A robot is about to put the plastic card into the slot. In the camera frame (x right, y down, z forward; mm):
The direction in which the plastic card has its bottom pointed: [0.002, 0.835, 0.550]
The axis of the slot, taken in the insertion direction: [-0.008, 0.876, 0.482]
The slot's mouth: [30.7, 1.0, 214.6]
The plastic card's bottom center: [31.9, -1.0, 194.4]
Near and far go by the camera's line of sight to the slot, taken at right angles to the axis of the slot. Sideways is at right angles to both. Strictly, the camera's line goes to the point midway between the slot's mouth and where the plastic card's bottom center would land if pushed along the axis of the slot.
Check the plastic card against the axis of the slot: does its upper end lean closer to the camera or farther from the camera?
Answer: Closer

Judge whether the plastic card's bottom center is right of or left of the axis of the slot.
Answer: Right

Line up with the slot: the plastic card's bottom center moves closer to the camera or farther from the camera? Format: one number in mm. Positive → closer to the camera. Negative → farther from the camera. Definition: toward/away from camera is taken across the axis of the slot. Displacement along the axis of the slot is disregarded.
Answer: -16
